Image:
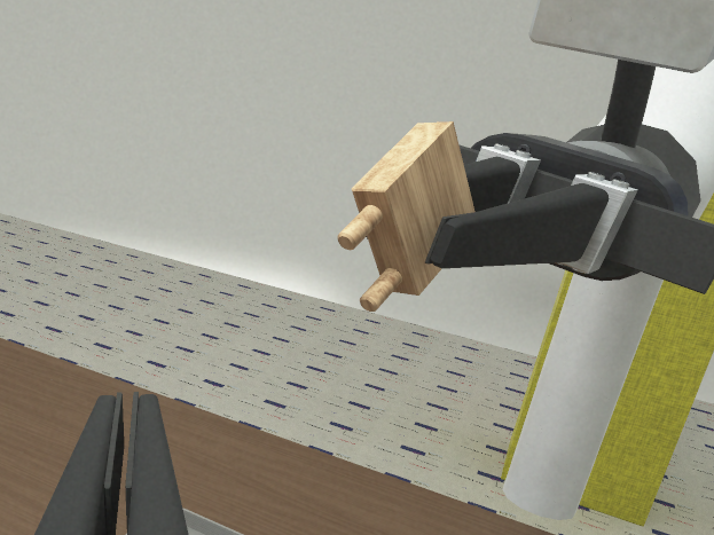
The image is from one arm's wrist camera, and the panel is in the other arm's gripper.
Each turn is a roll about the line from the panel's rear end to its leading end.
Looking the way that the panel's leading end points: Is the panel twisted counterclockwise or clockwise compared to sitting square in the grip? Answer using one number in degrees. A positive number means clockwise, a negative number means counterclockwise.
20
